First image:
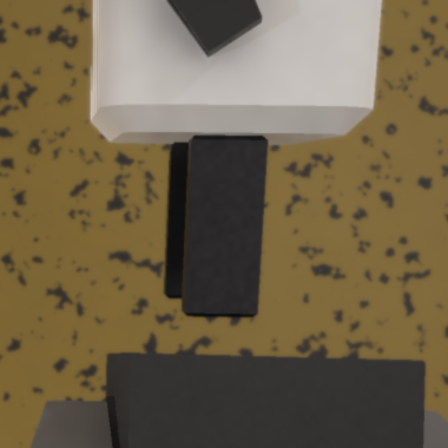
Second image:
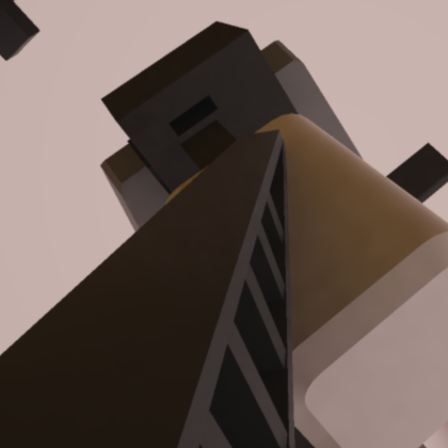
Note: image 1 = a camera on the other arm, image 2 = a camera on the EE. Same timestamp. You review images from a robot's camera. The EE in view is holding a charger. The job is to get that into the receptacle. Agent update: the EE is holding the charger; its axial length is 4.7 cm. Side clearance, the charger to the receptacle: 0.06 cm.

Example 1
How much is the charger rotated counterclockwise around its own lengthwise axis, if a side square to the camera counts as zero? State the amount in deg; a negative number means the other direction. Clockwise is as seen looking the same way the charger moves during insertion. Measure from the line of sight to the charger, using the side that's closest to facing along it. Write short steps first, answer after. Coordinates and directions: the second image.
Across its tip, its midline runs from [202, 177] to [236, 152]
Square to the camera, that would run from [204, 178] to [235, 151]
So it's rolled about 7° clockwise
Answer: -7

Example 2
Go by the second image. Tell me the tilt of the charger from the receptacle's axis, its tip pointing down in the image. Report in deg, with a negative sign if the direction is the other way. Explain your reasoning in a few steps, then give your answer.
Tip at [219, 165]
30 mm back along its center line: [321, 276]
If it were straight, that would be at [302, 243]
The difference has a component of 39.2 px down in the image
At about 8.02 px/mm, that's 39.2 / 8.02 = 4.9 mm
Its rear end leans asin(4.9 / 30) = 9° that way, so its tip points up in the image
Answer: -9

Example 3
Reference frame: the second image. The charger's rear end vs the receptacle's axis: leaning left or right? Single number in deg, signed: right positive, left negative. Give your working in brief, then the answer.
Tip at [219, 165]
30 mm back along its center line: [321, 276]
If it were straight, that would be at [302, 243]
The difference has a component of 20.1 px right
At about 8.33 px/mm, that's 20.1 / 8.33 = 2.4 mm
Its rear end leans asin(2.4 / 30) = 5° that way, so its tip points left
Answer: 5

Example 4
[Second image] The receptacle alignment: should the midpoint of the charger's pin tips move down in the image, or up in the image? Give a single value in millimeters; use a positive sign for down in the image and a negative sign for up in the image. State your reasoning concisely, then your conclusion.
Tip at [219, 165], receptacle at [216, 147]
Gap along the axis ≈ 4.5 mm
Pushed straight in, it lands at [211, 156]
Its miss has a component of 8.6 px down in the image
Scale that way ≈ 6.05 px/mm
Offset = 8.6 / 6.05 = 1.4 mm
Answer: -1.4

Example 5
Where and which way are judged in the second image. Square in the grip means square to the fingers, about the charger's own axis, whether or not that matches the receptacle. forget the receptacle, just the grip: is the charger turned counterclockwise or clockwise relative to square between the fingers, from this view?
counterclockwise
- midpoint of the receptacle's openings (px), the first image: [219, 355]
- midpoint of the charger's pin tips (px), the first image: [206, 307]
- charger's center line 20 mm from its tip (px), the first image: [217, 84]
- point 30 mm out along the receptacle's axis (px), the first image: [227, 35]
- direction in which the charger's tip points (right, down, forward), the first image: [-0.01, 0.98, 0.18]
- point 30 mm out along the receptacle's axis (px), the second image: [293, 215]
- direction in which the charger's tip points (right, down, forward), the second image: [-0.52, -0.43, 0.74]
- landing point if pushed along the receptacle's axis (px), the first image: [205, 354]

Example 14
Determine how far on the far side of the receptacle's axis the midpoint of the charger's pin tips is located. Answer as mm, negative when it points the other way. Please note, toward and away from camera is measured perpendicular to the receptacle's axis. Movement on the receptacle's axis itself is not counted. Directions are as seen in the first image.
-1.1
